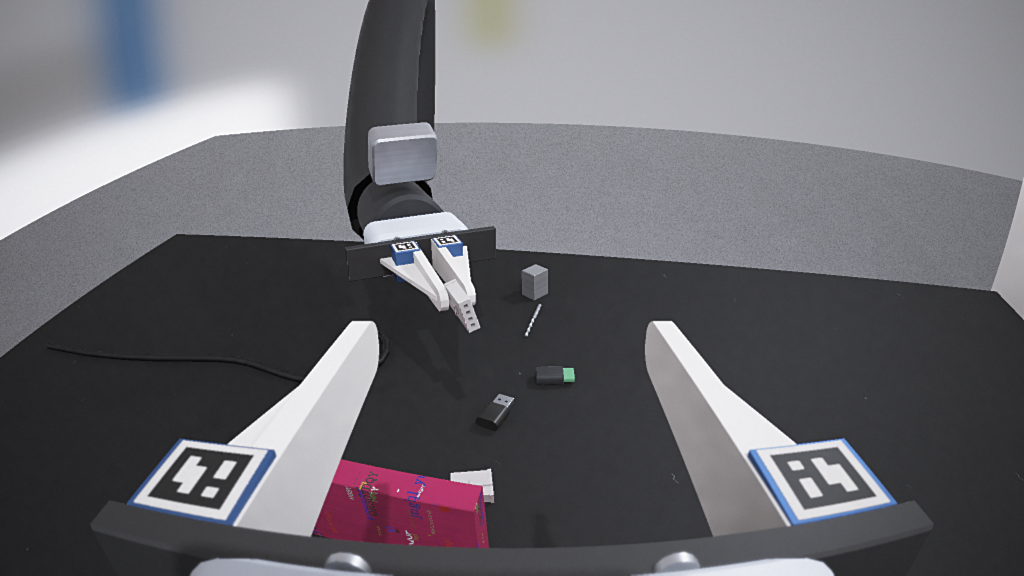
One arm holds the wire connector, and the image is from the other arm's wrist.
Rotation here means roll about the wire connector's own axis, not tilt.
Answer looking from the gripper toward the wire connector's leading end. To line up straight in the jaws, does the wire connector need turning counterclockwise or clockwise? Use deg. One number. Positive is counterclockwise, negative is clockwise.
17
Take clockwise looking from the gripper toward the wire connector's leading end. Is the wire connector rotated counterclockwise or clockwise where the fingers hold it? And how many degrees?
17° clockwise
